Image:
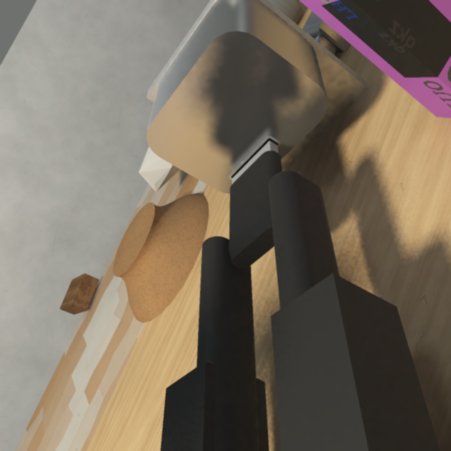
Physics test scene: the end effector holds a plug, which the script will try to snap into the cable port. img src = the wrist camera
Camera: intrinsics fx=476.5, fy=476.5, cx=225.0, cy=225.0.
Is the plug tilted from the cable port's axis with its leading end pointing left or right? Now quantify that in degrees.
0°
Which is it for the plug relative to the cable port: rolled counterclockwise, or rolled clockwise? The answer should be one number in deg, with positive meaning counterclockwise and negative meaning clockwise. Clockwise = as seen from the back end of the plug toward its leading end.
0
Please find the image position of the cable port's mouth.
[253, 161]
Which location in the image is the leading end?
[254, 162]
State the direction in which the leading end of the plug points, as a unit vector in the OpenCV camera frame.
[0.02, -0.71, 0.71]
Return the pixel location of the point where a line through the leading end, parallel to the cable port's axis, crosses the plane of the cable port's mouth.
[254, 160]
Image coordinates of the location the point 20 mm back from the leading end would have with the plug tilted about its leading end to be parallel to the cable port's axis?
[255, 195]
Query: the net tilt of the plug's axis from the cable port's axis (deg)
0
